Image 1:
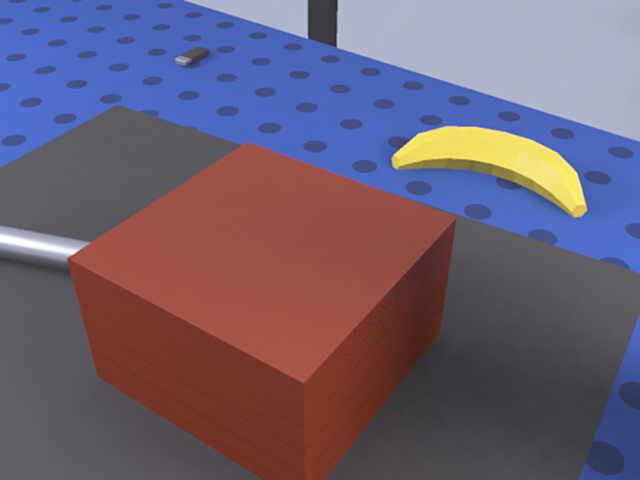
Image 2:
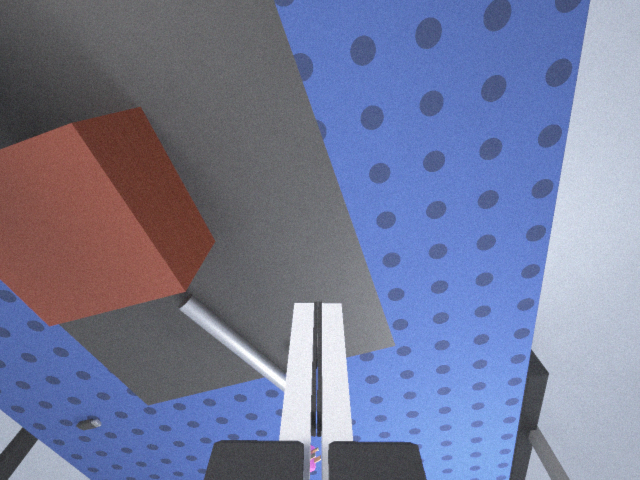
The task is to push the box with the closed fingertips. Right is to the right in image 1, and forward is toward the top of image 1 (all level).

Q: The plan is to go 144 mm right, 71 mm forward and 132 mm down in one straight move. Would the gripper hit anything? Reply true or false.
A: true
